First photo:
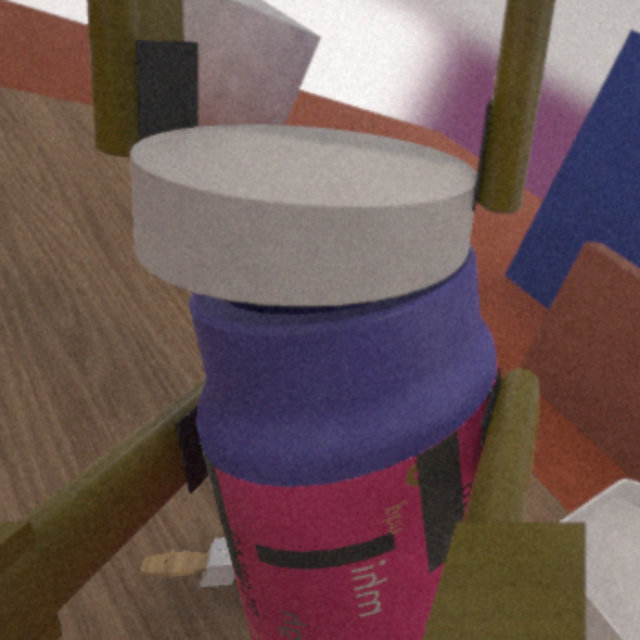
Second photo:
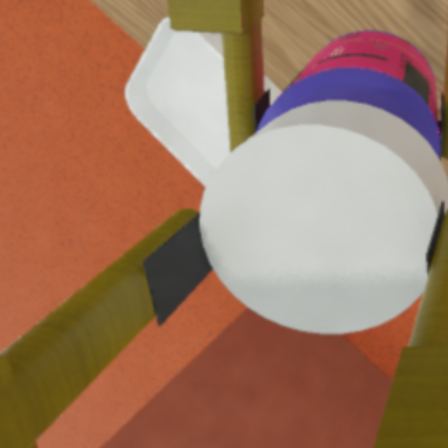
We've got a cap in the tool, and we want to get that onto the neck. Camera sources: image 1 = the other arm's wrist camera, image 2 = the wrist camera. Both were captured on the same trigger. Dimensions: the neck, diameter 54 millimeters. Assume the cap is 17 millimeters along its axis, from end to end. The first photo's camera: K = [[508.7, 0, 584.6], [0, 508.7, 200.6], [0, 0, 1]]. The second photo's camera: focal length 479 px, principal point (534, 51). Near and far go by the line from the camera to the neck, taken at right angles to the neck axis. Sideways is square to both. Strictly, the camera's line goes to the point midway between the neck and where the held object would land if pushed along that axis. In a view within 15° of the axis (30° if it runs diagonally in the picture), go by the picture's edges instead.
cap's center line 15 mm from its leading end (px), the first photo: (328, 166)
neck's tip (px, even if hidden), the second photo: (338, 192)
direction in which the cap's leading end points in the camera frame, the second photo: [-0.02, -0.24, 0.97]
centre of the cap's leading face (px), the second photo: (346, 198)

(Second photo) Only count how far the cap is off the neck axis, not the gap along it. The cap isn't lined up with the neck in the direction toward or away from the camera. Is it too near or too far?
Too near

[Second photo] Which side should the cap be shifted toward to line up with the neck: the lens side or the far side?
the far side

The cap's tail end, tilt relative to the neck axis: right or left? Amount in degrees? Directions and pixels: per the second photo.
left, 10 degrees

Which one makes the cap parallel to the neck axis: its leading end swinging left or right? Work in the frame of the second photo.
left
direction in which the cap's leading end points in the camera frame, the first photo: [-0.19, 0.95, 0.26]
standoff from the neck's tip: 6.4 mm
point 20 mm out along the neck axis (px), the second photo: (324, 232)
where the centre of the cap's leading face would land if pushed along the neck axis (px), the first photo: (328, 265)
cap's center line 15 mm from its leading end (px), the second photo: (324, 231)

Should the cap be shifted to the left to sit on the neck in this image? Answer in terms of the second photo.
Yes

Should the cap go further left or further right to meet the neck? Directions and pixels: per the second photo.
left
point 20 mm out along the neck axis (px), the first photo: (333, 170)
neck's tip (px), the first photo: (346, 262)
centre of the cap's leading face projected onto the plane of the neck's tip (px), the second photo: (349, 187)
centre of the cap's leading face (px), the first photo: (323, 236)
